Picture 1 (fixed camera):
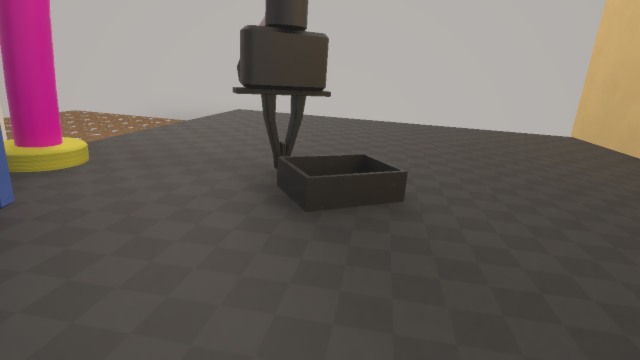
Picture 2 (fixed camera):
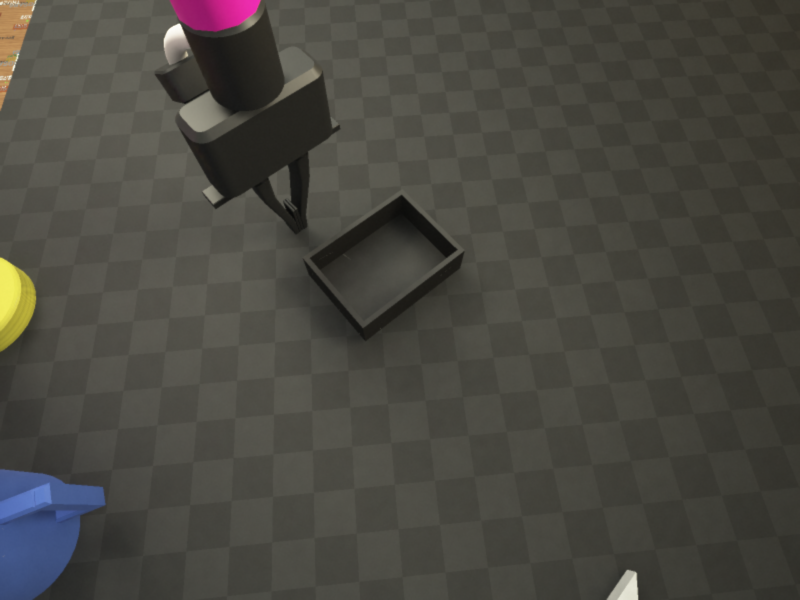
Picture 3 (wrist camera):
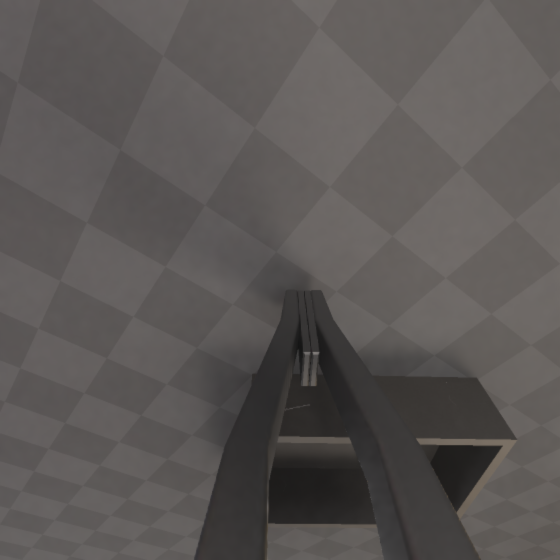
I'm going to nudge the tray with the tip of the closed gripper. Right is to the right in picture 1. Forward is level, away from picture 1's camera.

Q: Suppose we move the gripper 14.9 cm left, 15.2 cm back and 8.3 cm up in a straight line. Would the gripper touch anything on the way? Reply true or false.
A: false
